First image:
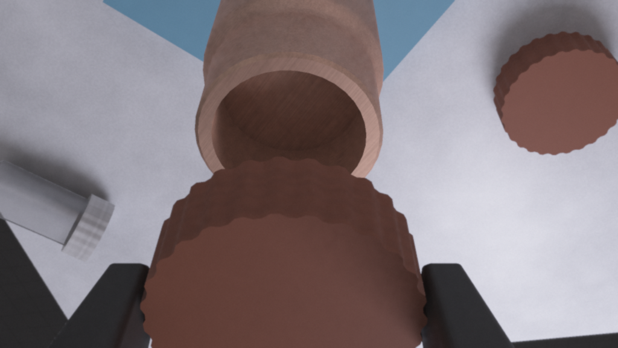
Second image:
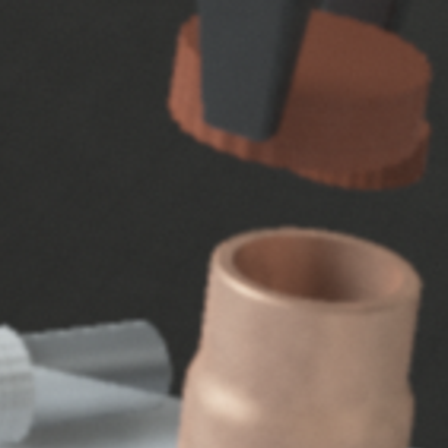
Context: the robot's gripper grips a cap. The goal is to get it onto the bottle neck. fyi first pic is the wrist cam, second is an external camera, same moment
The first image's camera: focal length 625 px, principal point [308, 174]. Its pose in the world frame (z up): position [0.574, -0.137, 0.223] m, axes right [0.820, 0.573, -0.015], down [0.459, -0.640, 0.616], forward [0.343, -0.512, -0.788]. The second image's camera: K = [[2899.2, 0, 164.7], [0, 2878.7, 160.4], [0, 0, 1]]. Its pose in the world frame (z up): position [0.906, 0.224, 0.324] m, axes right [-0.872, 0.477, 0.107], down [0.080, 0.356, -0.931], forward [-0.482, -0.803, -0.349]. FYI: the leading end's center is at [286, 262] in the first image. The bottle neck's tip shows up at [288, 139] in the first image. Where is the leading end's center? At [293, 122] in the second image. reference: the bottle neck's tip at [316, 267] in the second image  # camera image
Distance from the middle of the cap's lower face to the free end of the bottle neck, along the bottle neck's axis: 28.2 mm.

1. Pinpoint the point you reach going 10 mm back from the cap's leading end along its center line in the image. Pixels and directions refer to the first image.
[285, 302]
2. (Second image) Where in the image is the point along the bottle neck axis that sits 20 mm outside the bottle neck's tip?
[330, 172]
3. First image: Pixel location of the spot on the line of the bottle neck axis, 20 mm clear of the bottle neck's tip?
[284, 199]
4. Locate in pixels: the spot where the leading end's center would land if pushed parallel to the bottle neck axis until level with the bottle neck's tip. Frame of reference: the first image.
[292, 170]
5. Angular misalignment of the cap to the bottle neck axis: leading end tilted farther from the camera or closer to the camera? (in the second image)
Farther
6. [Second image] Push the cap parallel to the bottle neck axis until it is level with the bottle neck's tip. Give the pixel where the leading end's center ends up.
[275, 257]
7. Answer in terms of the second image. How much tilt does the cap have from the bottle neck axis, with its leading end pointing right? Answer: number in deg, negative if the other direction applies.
-2
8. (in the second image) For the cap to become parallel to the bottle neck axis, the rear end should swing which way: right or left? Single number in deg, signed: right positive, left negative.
-2
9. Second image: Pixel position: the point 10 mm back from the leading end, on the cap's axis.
[302, 74]
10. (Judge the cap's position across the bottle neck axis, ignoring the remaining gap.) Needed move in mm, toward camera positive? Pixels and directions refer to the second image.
2.5 mm
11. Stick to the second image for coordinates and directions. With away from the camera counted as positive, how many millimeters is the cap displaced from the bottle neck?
2.5 mm
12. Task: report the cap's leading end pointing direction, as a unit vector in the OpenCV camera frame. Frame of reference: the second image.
[-0.14, 0.91, 0.38]
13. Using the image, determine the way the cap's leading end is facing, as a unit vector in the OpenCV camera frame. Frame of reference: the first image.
[0.00, -0.58, 0.81]
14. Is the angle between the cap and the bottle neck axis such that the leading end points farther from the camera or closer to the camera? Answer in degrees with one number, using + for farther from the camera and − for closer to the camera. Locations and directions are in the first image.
3
